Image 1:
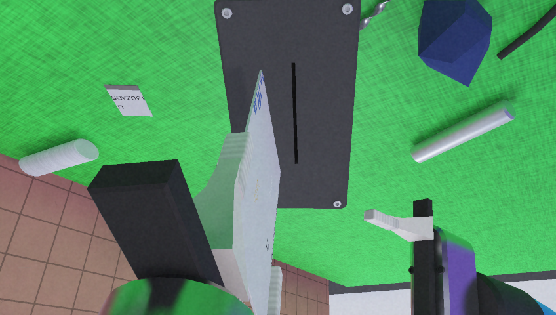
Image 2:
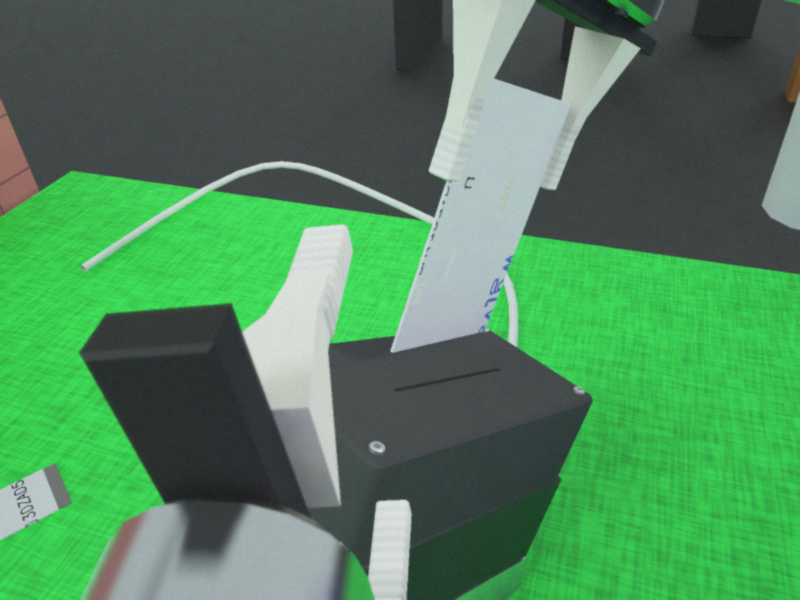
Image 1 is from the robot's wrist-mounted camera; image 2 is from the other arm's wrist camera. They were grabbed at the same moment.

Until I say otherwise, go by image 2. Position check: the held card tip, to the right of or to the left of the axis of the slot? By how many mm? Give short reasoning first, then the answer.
Tip at x=441, y=340, slot at x=451, y=378
Gap along the axis ≈ 8.8 mm
Pushed straight in, it lands at x=433, y=362
Its miss has a component of 22.5 px left
Scale that way ≈ 2.92 px/mm
Offset = 22.5 / 2.92 = 7.7 mm
Final answer: left, 7.7 mm
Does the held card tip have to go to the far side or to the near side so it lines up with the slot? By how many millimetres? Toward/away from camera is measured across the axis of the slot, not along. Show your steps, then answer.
Image 2: tip at x=441, y=340, slot at x=451, y=378
Image 1: tip at x=271, y=124, slot at x=294, y=117
Let g be the gap along the axis, d the offset away from image 2's camera, and s the offset to the right in image 2
s ≈ -7.7 mm
In image 2 it looks 11.0 mm out along the axis: 0.91 g + 0.42 d + 0.01 s = 11.0
In image 1 it looks 3.8 mm out along the axis: 0.51 g - 0.67 d - 0.54 s = 3.8
Solving: g = 8.8 mm, d = 7.3 mm
Final answer: near side, 7.3 mm
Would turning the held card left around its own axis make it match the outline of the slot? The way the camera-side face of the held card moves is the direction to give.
yes
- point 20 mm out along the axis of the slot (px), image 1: x=293, y=141
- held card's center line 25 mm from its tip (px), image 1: x=266, y=157
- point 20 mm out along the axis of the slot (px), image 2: x=471, y=326
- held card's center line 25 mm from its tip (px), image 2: x=465, y=275
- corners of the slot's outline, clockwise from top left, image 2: x=394, y=388, x=496, y=368, x=500, y=370, x=398, y=391
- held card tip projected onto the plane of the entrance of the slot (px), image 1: x=272, y=115
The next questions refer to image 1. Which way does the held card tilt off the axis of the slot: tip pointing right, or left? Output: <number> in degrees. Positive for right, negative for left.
0
